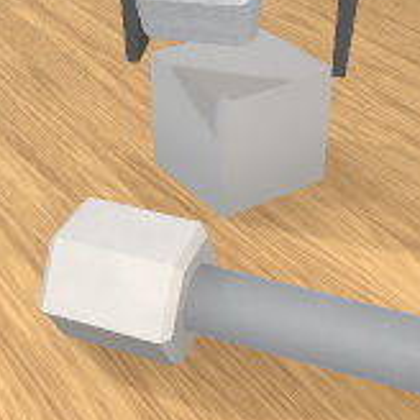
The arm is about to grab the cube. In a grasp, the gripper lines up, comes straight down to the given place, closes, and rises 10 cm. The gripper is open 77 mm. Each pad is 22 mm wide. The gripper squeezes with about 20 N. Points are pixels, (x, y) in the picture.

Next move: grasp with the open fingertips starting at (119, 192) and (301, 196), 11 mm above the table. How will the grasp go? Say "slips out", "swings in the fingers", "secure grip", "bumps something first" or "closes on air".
slips out
